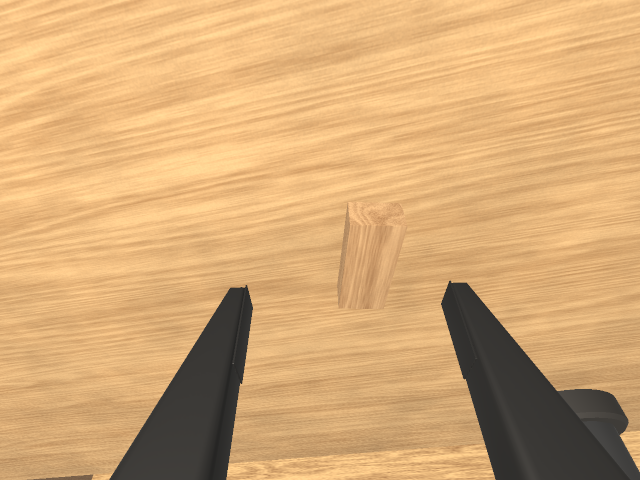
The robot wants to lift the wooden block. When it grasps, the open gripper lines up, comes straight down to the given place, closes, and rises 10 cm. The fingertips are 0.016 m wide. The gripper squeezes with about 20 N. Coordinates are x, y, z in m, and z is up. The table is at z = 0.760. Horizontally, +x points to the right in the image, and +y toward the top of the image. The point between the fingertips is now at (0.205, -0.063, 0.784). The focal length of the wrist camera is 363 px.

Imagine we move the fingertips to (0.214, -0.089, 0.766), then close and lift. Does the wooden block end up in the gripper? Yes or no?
Yes

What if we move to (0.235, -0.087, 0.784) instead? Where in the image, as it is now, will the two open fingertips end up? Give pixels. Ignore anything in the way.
(322, 326) and (498, 322)

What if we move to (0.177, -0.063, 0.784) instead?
(182, 297) and (377, 293)

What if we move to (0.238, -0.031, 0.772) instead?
(330, 216) and (545, 211)

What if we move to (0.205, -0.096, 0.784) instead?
(259, 337) and (428, 333)

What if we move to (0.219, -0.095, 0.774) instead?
(289, 317) and (452, 314)

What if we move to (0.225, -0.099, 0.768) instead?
(302, 311) and (459, 308)
